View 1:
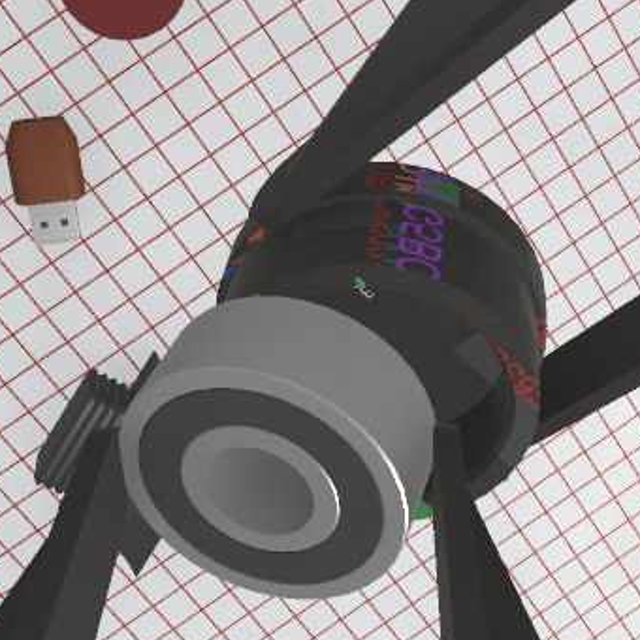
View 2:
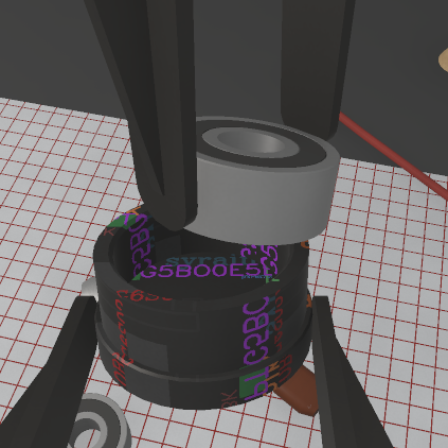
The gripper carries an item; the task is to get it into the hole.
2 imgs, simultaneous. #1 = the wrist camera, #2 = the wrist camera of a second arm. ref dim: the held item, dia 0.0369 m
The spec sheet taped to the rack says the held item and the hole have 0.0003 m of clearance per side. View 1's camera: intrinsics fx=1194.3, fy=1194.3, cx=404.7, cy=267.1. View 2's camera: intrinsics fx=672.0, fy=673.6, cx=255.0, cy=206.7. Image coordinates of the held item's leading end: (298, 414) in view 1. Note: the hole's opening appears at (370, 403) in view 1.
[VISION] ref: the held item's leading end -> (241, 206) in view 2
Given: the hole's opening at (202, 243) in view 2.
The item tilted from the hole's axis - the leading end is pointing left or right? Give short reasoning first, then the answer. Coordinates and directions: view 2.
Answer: Leading end at (241, 206)
10 mm back along its center line: (248, 162)
If it were straight, that would be at (241, 164)
The difference has a component of 7.2 px right
At about 4.86 px/mm, that's 7.2 / 4.86 = 1.5 mm
Its back end leans asin(1.5 / 10) = 9° that way, so its leading end points left
Final answer: Left
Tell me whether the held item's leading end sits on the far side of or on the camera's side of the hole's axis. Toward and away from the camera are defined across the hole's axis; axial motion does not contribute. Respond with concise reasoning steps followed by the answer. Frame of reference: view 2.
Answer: View 2: leading end at (241, 206), hole at (202, 243)
View 1: leading end at (298, 414), hole at (370, 403)
Let g be the gap along the axis, d the offset away from view 2's camera, and s the offset to the right in view 2
s ≈ 8.7 mm
In view 2 it looks 7.4 mm out along the axis: 0.84 g + 0.54 d - 0.02 s = 7.4
In view 1 it looks -8.9 mm across the axis (right is positive): -0.6 d - 0.8 s = -8.9
Solving: g = 6.9 mm, d = 3.2 mm
Final answer: Far side
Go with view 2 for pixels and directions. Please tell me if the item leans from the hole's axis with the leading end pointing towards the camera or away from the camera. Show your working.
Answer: Leading end at (241, 206)
10 mm back along its center line: (248, 162)
If it were straight, that would be at (241, 164)
The difference has a component of 2.7 px away from the camera
At about 2.15 px/mm, that's 2.7 / 2.15 = 1.3 mm
Its back end leans asin(1.3 / 10) = 7° that way, so its leading end points towards the camera
Final answer: Towards
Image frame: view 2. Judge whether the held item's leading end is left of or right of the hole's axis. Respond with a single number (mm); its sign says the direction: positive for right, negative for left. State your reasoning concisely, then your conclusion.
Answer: Leading end at (241, 206), hole at (202, 243)
Gap along the axis ≈ 6.8 mm
Pushed straight in, it lands at (242, 234)
Its miss has a component of 40.3 px right
Scale that way ≈ 4.66 px/mm
Offset = 40.3 / 4.66 = 8.6 mm
Final answer: 8.6
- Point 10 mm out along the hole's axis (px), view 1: (363, 454)
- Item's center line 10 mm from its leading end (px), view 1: (271, 466)
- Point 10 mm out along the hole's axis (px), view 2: (200, 202)
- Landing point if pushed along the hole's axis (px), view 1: (305, 380)
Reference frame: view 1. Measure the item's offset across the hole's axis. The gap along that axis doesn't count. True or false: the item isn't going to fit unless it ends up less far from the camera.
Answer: False
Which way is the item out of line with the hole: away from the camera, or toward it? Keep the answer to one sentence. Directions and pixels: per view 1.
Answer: It is out of line toward the camera.
